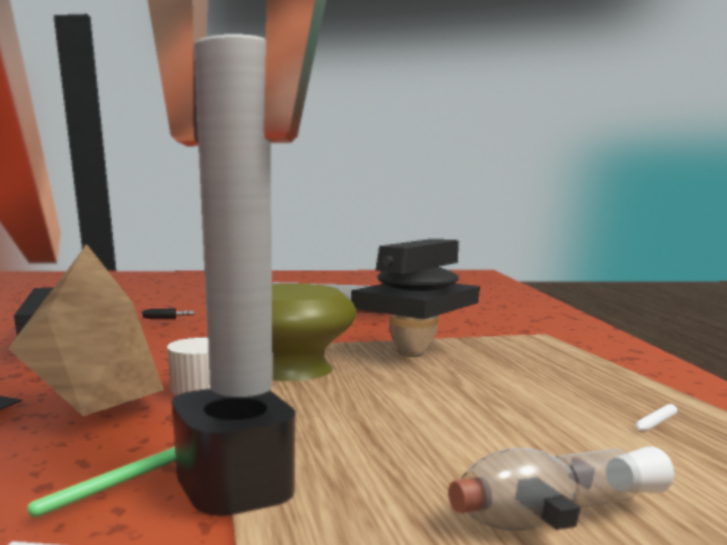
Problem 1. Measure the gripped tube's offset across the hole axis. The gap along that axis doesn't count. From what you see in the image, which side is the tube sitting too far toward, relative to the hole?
The right
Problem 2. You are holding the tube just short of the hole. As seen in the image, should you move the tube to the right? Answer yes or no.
No
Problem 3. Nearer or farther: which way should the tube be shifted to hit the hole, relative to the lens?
Nearer
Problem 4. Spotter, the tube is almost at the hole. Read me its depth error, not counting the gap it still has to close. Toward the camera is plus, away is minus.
-5.0 mm
